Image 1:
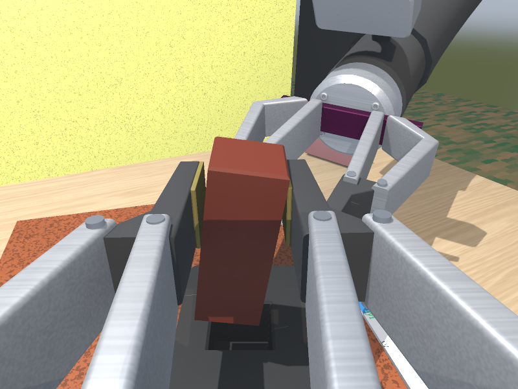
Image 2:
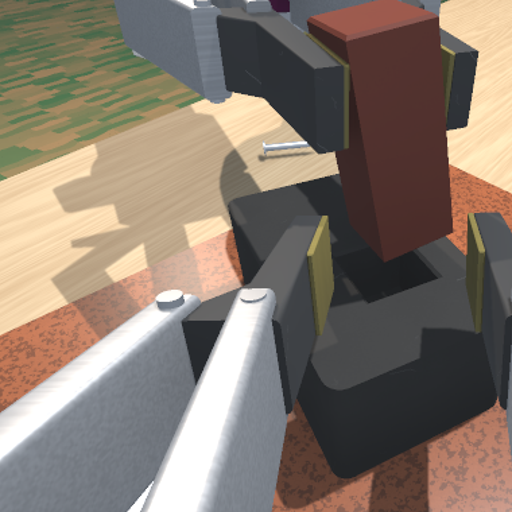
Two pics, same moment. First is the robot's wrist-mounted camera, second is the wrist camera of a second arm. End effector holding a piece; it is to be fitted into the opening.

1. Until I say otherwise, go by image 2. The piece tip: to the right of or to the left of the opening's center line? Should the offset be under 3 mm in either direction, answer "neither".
Right
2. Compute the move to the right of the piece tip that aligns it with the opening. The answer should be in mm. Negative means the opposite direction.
-4.8
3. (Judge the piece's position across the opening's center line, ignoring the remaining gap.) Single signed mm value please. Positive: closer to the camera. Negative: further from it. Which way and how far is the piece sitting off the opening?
-2.5
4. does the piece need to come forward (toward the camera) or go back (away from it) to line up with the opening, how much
forward, 2.5 mm
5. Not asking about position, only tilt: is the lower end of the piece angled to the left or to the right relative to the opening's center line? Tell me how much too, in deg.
8 degrees right
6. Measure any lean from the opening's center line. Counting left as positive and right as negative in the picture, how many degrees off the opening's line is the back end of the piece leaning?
8°
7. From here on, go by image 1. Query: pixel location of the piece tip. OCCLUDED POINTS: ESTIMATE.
[228, 300]
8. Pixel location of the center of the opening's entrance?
[241, 323]
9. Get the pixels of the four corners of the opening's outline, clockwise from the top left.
[213, 301], [269, 302], [273, 348], [207, 347]
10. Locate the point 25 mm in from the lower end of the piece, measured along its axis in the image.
[235, 253]
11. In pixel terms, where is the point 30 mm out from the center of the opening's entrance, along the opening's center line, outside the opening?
[241, 267]
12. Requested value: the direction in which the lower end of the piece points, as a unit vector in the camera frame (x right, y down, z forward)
[-0.14, 0.85, 0.50]
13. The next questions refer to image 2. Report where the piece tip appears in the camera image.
[400, 230]
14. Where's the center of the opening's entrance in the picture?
[385, 265]
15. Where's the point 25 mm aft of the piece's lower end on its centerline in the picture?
[391, 163]
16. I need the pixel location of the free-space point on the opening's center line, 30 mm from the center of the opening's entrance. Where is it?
[386, 189]
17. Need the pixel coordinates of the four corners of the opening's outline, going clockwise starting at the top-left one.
[335, 254], [400, 234], [438, 275], [368, 301]
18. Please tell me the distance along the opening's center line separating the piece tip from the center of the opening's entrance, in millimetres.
12.9
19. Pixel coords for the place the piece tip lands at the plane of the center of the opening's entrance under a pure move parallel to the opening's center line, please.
[399, 260]
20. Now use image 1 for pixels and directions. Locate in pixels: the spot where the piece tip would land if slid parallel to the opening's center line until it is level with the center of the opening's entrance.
[228, 323]
